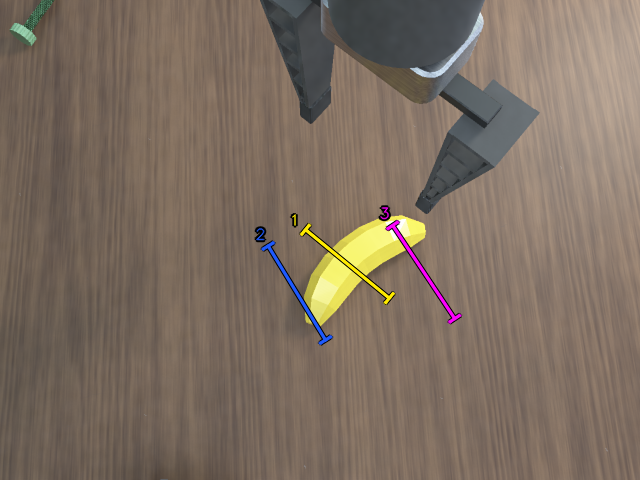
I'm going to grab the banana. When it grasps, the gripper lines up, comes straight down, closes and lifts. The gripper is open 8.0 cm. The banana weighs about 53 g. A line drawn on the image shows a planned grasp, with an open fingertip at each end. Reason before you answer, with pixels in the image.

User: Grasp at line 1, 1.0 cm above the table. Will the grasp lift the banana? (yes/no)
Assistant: Open fingertips: (305, 229) and (389, 298)
Way in: clear.
The fingers overlap it by 1.7 cm from their tips.
Width at the pads: 3.3 cm
Once gripped, the pads press on it head-on.
Weight: about 53 g
Center of mass: (358, 260), 0.8 cm horizontally from the middle of where it's gripped
The pads can hold that.
Answer: yes
